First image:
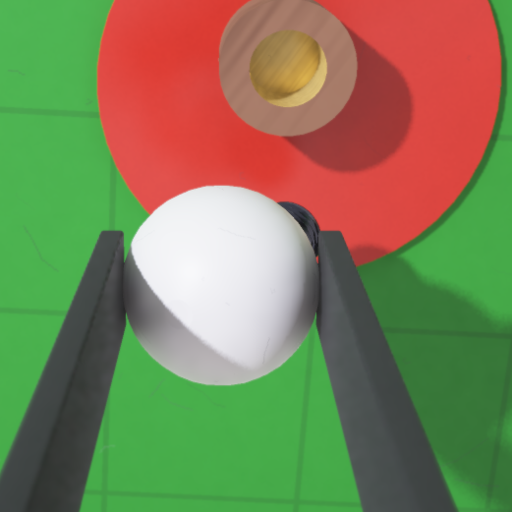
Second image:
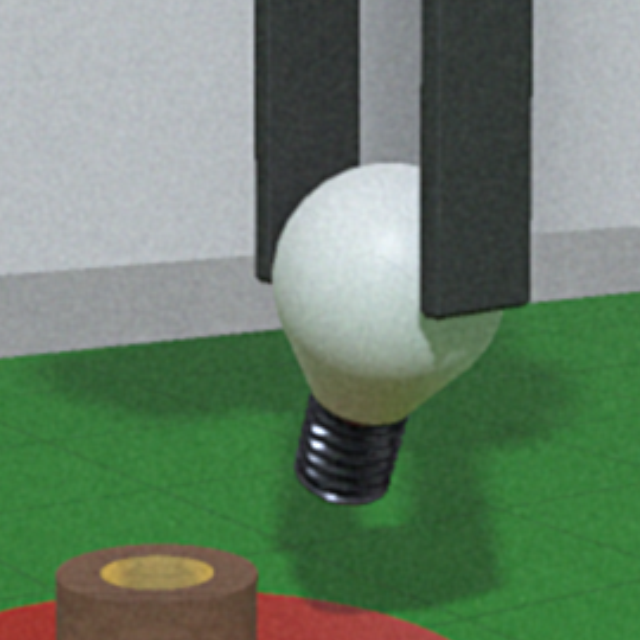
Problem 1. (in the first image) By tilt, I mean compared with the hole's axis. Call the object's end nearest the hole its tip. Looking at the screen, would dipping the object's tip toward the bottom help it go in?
No
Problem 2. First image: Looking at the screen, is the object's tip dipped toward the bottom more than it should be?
Yes
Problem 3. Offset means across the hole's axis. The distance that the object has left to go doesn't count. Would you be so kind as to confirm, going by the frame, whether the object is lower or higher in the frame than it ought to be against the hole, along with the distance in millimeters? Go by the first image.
Lower, 30.2 mm
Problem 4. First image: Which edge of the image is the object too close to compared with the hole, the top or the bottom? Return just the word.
bottom
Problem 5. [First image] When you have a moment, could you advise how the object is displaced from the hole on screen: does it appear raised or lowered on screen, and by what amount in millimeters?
Lowered, 30.2 mm
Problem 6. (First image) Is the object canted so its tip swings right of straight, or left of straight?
Right
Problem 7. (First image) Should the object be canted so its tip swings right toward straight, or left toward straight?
Left
